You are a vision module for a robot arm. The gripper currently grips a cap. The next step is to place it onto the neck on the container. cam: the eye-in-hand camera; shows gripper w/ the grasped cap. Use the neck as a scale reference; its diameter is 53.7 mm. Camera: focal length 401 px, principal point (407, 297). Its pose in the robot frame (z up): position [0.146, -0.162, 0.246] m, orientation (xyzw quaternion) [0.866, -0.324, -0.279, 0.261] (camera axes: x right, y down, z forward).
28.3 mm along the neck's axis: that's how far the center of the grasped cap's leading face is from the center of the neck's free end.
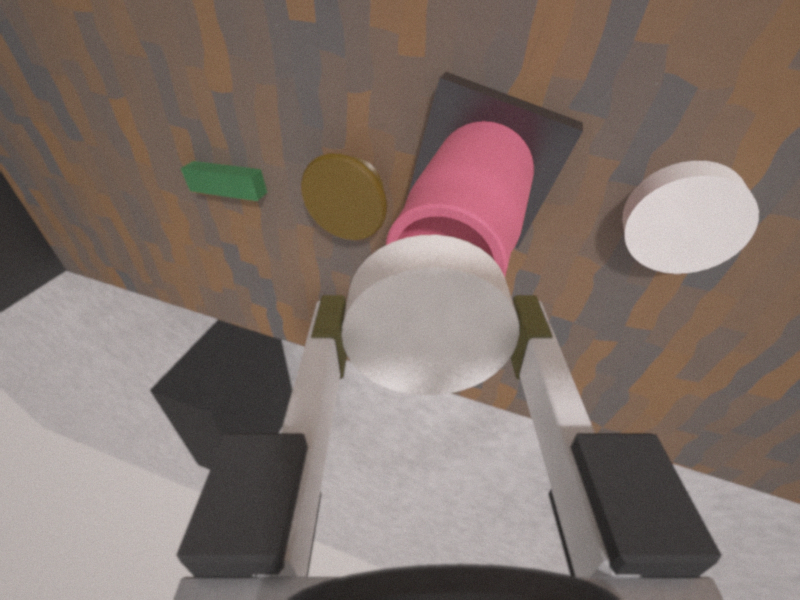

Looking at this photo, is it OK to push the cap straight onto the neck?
No. Tilt the cap's tail end 16.8° left and 8.0° farther from the camera, pivoting on its leading end. Move the cap 1 mm left and 1 mm farther from the camera. Then guide it straight on.
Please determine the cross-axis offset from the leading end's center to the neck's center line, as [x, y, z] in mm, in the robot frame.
[-1.2, 0.6, 0.0]
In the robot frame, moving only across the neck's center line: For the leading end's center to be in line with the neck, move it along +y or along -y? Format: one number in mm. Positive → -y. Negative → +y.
-1
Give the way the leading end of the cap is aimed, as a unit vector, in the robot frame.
[-0.25, 0.20, -0.95]
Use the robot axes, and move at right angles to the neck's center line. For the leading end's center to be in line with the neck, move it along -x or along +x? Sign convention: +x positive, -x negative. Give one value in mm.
-1
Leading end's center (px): (427, 303)
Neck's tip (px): (443, 261)
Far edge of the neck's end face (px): (426, 300)
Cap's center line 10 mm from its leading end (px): (428, 321)
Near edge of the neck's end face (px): (464, 213)
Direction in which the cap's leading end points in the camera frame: [0.00, -0.63, 0.78]
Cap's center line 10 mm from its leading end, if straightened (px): (420, 321)
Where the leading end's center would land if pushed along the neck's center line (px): (446, 261)
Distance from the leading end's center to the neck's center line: 1 mm
